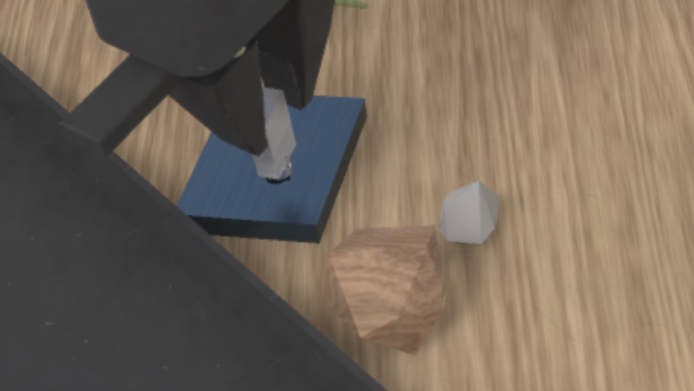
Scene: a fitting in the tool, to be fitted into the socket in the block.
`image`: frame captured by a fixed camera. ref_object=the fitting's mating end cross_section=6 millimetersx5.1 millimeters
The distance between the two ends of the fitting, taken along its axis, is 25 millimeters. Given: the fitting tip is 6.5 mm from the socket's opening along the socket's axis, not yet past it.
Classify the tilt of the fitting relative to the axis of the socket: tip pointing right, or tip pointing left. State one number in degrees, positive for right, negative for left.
+3
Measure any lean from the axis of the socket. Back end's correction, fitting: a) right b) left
a
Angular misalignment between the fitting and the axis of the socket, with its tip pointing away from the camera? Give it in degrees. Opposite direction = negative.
+8
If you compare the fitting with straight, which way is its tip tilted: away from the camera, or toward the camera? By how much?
Away from the camera, 8 degrees
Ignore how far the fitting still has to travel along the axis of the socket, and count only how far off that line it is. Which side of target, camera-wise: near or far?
Near.
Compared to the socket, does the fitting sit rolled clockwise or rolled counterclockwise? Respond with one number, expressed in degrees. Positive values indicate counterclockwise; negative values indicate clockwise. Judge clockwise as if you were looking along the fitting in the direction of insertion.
-7
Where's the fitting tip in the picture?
[280, 172]
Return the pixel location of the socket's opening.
[276, 177]
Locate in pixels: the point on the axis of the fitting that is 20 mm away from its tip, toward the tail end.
[267, 121]
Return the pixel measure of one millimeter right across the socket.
3.7
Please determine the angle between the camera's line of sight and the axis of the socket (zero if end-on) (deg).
51°
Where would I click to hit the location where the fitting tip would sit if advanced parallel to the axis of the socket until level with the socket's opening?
[284, 191]
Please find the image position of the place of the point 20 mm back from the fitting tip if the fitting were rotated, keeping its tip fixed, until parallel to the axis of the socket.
[270, 112]
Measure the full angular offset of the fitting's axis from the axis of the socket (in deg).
9°
